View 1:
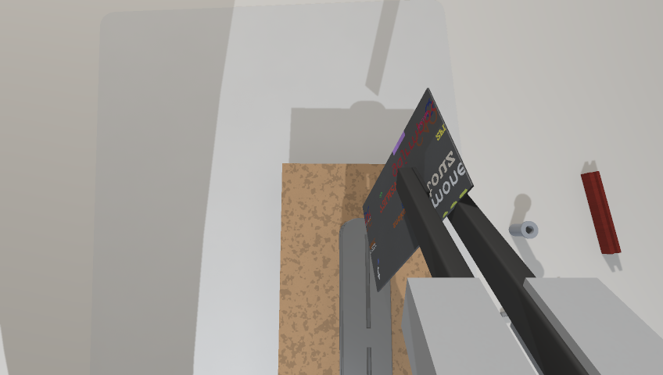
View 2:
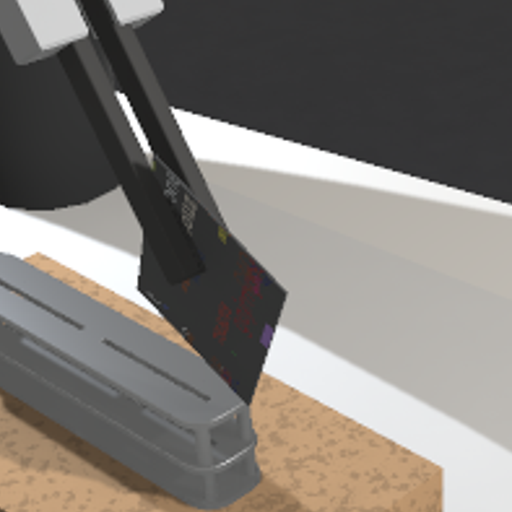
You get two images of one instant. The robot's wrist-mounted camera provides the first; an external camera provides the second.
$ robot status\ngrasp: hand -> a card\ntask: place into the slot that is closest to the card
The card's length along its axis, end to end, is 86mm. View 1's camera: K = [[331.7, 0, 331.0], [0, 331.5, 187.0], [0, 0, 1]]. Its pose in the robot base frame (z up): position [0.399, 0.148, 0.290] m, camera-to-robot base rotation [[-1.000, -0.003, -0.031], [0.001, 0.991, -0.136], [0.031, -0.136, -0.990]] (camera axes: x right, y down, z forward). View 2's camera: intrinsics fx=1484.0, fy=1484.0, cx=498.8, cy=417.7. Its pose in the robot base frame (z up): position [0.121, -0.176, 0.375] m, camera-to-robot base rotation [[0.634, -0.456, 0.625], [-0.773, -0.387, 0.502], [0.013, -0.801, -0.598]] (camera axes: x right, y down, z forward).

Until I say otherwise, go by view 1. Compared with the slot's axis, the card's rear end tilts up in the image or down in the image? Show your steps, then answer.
Tip at [369, 245]
50 mm back along its center line: [407, 190]
If it were straight, that would be at [387, 250]
The difference has a component of 60.7 px up in the image
At about 2.32 px/mm, that's 60.7 / 2.32 = 26.2 mm
Its rear end leans asin(26.2 / 50) = 32° that way, so its tip points down in the image
So: up
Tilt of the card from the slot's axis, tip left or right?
left
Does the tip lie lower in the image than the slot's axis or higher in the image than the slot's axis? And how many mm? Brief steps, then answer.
Tip at [369, 245], slot at [367, 280]
Gap along the axis ≈ 17.8 mm
Pushed straight in, it lands at [365, 244]
Its miss has a component of 36.2 px up in the image
Scale that way ≈ 1.67 px/mm
Offset = 36.2 / 1.67 = 21.7 mm
So: higher, 21.7 mm
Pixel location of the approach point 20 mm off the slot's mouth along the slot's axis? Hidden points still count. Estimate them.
[372, 285]
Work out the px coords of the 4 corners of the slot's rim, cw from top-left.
[365, 234], [369, 234], [370, 328], [366, 328]
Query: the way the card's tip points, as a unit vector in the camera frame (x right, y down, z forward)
[-0.25, 0.63, 0.74]
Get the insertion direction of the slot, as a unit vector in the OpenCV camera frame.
[-0.03, 0.14, 0.99]
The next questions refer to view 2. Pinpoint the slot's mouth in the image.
[154, 368]
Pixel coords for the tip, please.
[193, 347]
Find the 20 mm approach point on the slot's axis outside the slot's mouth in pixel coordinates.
[146, 319]
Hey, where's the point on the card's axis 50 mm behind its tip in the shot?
[207, 280]
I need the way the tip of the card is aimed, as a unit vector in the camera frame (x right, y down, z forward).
[-0.27, 0.35, 0.90]
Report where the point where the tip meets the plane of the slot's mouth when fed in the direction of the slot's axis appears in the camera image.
[199, 391]
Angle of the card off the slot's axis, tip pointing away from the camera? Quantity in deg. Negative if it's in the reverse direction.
34
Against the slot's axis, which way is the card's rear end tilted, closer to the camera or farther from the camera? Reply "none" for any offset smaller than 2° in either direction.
closer
